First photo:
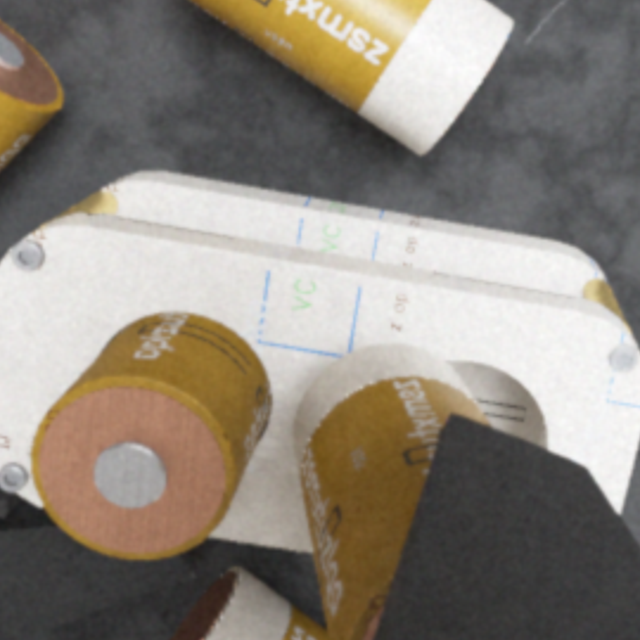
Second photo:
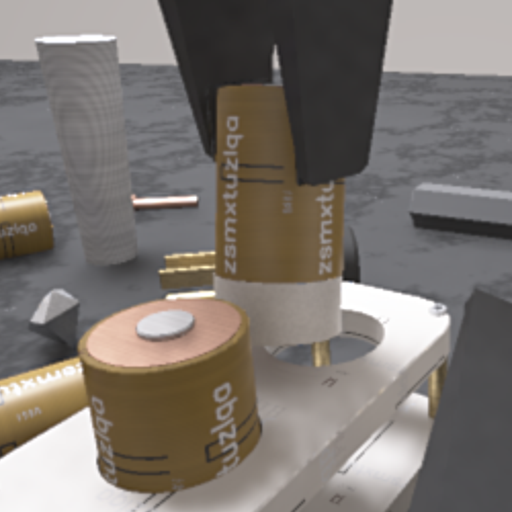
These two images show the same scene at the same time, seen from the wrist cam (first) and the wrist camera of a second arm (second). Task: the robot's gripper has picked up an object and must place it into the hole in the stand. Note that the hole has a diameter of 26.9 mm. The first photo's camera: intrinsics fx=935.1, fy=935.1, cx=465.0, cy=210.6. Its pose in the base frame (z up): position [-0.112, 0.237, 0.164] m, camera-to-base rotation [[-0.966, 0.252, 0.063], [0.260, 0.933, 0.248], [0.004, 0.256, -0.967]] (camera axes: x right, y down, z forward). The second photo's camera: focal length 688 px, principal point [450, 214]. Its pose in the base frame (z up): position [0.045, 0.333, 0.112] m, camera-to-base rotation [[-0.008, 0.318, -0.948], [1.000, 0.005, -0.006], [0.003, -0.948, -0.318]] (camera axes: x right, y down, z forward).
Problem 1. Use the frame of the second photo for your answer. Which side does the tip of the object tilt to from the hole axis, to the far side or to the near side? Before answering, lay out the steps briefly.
If it were straight, the object would be seen about 63° from end-on
It's seen about 76° from end-on
Its back end leans 76 - 63 = 13° to the far side, so its tip points to the near side
Answer: Near side
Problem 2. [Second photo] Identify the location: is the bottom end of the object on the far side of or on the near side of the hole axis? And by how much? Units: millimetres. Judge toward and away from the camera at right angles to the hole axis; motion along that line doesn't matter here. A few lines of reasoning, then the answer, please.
The second photo: tip at [278, 331], hole at [325, 334]
The first photo: tip at [384, 427], hole at [459, 442]
Let g be the gap along the axis, d the offset away from the second photo's camera, and s the offset to the right in the second photo
s ≈ -10.0 mm
In the second photo it looks 1.5 mm out along the axis: 0.88 g + 0.47 d + 0.02 s = 1.5
In the first photo it looks -10.9 mm across the axis (right is positive): 0.87 d + 0.49 s = -10.9
Solving: g = 5.6 mm, d = -6.9 mm
Answer: 6.9 mm to the near side
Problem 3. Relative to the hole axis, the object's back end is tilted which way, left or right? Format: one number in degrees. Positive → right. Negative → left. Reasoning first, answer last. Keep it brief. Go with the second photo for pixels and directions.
Tip at [278, 331]
30 mm back along its center line: [281, 189]
If it were straight, that would be at [266, 195]
The difference has a component of 14.5 px right
At about 5.09 px/mm, that's 14.5 / 5.09 = 2.8 mm
Its back end leans asin(2.8 / 30) = 5° that way, so its tip points left
Answer: +5
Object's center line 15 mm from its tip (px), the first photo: [404, 478]
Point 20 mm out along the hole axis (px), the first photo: [459, 518]
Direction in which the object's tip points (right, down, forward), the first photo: [-0.26, -0.22, 0.94]
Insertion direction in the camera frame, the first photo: [0.00, -0.26, 0.97]
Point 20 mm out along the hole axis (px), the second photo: [320, 252]
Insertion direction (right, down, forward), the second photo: [0.00, 0.95, 0.32]
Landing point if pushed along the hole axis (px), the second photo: [280, 355]
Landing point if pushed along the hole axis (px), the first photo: [387, 409]
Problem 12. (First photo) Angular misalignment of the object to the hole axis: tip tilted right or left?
Left
